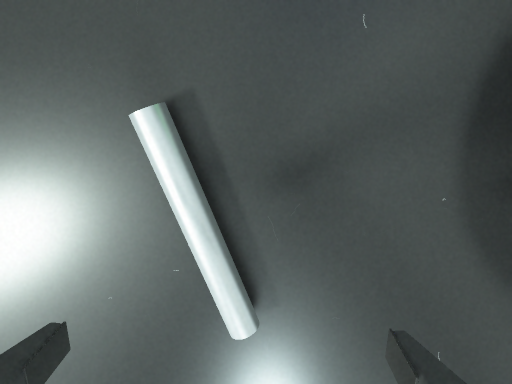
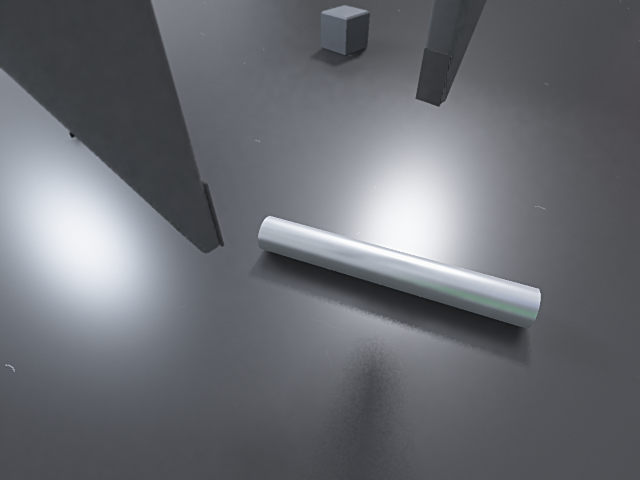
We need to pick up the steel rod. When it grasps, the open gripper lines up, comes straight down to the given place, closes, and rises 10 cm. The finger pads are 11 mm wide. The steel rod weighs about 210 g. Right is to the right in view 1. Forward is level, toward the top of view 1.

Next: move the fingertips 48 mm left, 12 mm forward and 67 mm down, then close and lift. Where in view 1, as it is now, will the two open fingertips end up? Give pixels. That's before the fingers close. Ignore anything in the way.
(46, 223) and (245, 227)

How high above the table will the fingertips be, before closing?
4 mm

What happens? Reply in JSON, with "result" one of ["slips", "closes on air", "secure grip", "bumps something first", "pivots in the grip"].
{"result": "secure grip"}

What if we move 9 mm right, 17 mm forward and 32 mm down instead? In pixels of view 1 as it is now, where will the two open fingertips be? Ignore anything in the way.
(129, 245) and (384, 250)

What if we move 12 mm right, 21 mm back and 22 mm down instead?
(135, 342) and (390, 348)
